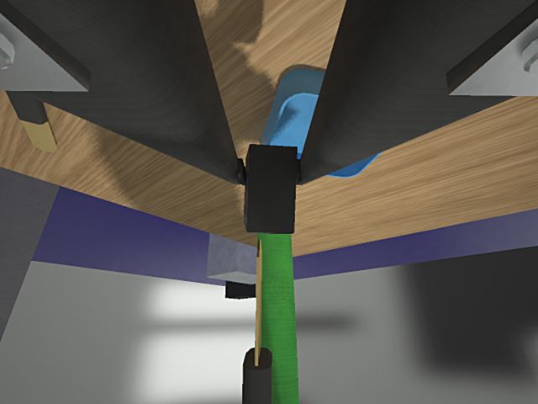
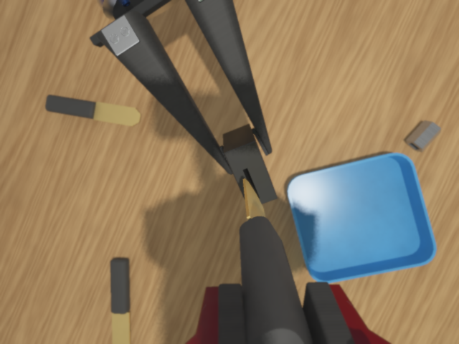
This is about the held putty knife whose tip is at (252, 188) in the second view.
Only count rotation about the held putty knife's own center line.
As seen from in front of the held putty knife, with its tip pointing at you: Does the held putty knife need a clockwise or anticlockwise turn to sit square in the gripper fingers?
anticlockwise
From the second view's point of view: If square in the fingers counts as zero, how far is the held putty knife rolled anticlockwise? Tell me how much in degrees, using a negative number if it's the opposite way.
32
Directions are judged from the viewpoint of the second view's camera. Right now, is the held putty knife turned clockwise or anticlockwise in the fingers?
anticlockwise
